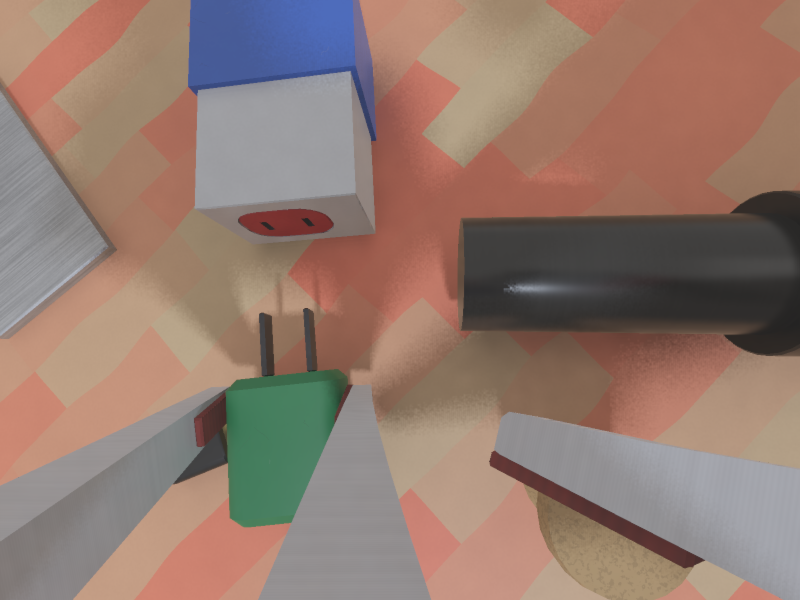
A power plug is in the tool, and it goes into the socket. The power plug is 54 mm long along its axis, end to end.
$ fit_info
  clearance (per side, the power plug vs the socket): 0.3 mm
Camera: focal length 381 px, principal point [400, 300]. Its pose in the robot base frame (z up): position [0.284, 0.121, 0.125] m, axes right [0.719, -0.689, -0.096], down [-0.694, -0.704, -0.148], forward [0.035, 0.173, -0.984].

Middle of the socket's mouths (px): [287, 224]
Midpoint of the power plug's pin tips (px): [286, 311]
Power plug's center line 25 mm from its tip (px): [291, 398]
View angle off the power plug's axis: 81 deg
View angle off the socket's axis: 70 deg
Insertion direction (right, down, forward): [-0.06, -0.99, 0.15]
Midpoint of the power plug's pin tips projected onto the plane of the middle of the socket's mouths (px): [285, 224]
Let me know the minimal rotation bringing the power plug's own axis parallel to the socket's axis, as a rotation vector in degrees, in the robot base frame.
[0, 0, -3]
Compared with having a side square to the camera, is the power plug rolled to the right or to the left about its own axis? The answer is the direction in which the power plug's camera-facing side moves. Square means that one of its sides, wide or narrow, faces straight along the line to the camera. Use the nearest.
Left
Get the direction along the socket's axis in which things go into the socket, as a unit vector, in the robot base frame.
[0.65, 0.76, 0.00]
